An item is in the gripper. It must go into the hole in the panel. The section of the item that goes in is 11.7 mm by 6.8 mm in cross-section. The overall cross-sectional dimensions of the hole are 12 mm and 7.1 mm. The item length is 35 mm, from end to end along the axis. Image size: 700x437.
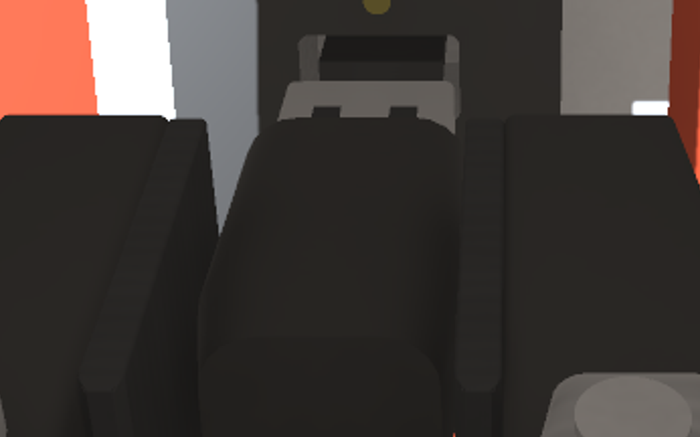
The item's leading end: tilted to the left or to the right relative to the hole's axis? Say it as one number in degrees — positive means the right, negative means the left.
0
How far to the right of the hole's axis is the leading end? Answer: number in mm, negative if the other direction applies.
0.0
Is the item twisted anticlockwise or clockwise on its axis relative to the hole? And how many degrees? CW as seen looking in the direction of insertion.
0 degrees
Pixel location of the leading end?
[372, 123]
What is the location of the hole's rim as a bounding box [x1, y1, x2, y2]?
[298, 35, 460, 121]
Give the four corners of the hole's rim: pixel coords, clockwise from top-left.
[298, 35], [459, 35], [460, 121], [302, 121]
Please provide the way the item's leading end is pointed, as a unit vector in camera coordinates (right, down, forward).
[-0.01, -0.38, 0.92]
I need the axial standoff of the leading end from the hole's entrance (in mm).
7.6
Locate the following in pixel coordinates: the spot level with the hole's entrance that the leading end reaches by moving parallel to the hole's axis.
[380, 79]
